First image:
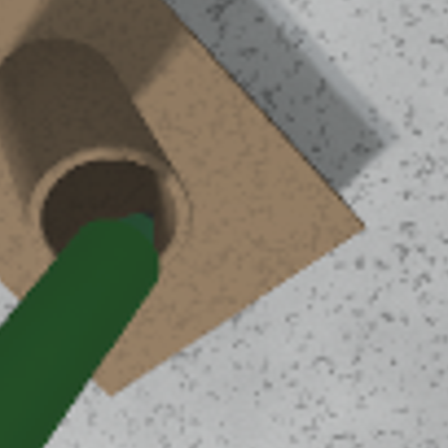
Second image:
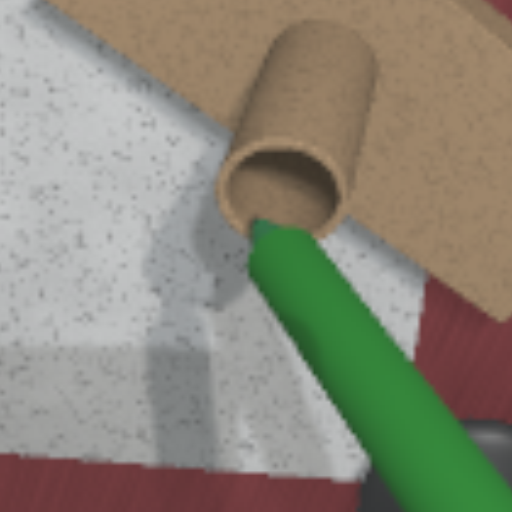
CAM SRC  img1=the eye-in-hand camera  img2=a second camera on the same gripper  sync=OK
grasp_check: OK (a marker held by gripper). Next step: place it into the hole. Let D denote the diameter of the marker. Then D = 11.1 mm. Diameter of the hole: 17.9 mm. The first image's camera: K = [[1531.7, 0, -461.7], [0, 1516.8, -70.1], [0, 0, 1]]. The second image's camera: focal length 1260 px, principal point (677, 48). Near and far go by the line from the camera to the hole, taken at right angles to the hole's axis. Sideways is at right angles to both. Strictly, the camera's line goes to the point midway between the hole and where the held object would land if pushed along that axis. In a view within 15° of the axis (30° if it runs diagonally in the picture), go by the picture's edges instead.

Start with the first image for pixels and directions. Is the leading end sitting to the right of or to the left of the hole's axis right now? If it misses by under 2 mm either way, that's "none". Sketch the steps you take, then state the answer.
Leading end at (149, 214), hole at (110, 218)
Gap along the axis ≈ 2.7 mm
Pushed straight in, it lands at (145, 205)
Its miss has a component of 37.3 px to the right
Scale that way ≈ 7.54 px/mm
Offset = 37.3 / 7.54 = 4.9 mm
=> right
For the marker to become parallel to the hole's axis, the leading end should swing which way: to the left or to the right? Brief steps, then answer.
Leading end at (149, 214)
50 mm back along its center line: (15, 390)
If it were straight, that would be at (257, 419)
The difference has a component of 207.4 px to the left
At about 9.57 px/mm, that's 207.4 / 9.57 = 21.7 mm
Its rear end leans asin(21.7 / 50) = 26° that way, so its leading end points to the right
=> left
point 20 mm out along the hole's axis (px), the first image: (142, 287)
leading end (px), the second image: (254, 219)
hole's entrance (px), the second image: (282, 196)
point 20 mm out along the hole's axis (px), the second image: (260, 268)
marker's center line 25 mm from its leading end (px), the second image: (305, 290)
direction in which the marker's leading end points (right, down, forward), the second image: [-0.56, -0.32, 0.76]
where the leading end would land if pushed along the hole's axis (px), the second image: (257, 209)
